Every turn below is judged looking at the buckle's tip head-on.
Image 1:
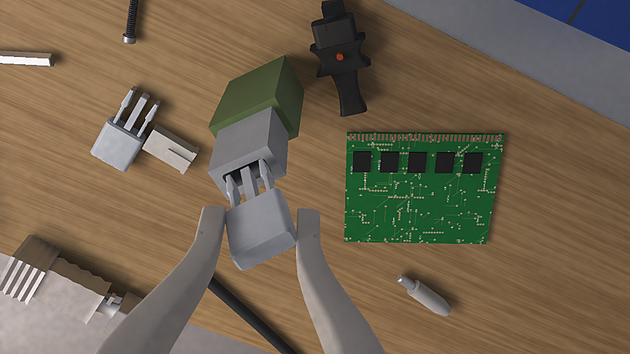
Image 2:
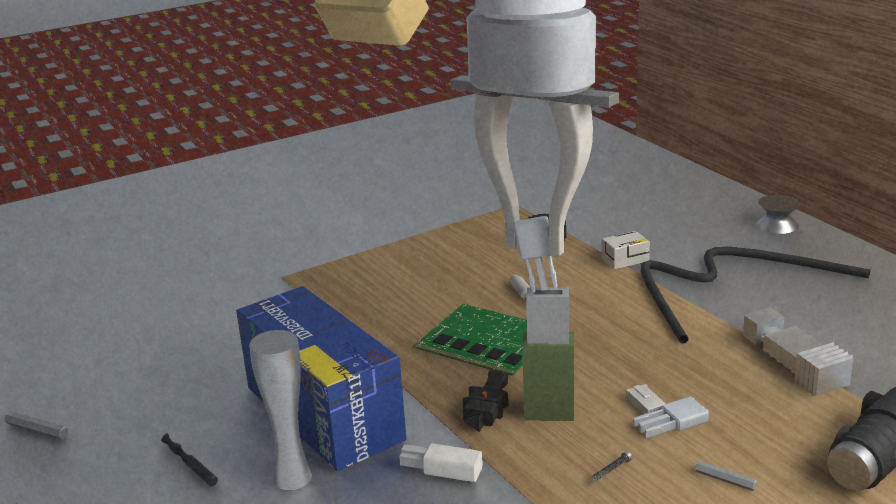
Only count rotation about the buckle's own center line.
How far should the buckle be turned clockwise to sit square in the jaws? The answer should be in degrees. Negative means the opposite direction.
-26
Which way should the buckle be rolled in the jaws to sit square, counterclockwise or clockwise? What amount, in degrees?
Counterclockwise, 26°
